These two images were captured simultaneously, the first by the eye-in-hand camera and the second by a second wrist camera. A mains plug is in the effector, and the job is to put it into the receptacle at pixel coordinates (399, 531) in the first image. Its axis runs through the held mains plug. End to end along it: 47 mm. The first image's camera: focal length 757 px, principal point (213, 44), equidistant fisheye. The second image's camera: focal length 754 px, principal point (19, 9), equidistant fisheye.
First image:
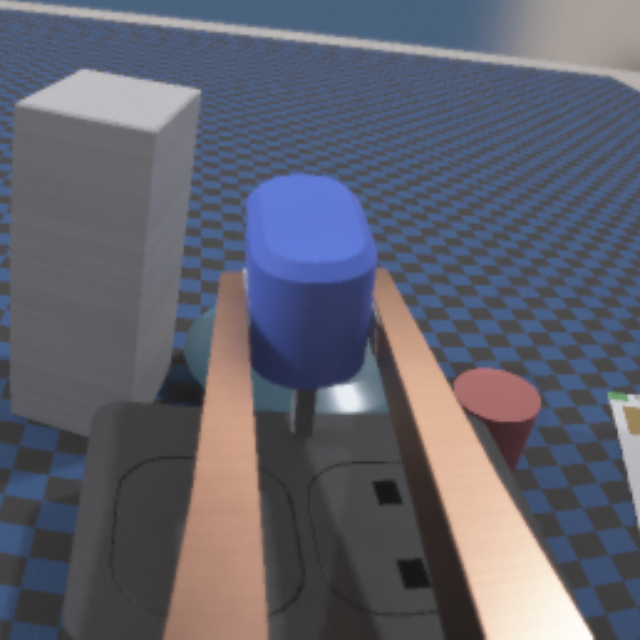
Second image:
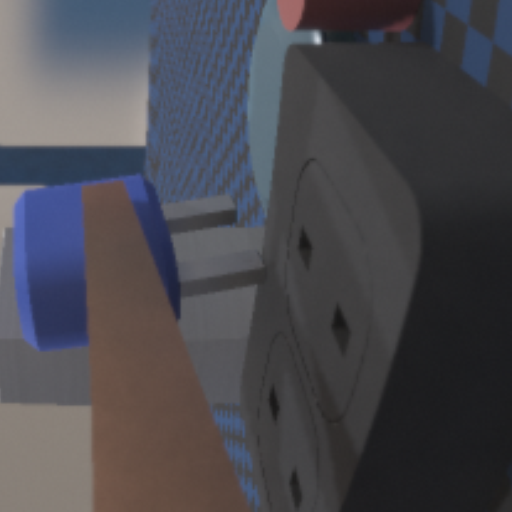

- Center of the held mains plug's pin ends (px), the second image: (247, 235)
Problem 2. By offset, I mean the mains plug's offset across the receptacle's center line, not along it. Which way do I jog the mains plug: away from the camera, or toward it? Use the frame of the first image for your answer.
toward
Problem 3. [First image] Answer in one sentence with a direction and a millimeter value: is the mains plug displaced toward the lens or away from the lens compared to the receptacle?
It is displaced 32.2 mm away from the lens.
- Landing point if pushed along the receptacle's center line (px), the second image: (261, 234)
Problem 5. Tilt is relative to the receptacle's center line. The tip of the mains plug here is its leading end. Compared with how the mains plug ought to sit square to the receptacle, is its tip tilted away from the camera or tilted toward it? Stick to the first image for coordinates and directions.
Away from the camera
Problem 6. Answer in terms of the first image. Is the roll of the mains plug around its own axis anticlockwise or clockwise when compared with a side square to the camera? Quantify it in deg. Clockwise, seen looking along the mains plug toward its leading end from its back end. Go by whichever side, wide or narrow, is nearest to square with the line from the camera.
8 degrees anticlockwise
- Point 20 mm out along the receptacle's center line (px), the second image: (194, 292)
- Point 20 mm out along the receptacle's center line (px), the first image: (427, 456)
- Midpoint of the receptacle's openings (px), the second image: (321, 286)
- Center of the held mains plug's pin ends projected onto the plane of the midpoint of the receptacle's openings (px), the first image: (294, 405)
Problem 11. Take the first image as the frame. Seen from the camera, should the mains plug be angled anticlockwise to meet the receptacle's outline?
Yes
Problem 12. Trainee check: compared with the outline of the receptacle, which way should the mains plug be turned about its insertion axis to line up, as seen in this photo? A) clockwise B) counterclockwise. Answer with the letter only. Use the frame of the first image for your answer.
B
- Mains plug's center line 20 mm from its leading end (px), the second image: (153, 251)
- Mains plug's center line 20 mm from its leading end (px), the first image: (301, 326)
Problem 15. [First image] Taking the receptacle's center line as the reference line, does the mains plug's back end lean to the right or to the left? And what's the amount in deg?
5 degrees left
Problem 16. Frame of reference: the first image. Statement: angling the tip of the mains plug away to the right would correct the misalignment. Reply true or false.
false
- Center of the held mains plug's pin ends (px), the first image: (296, 395)
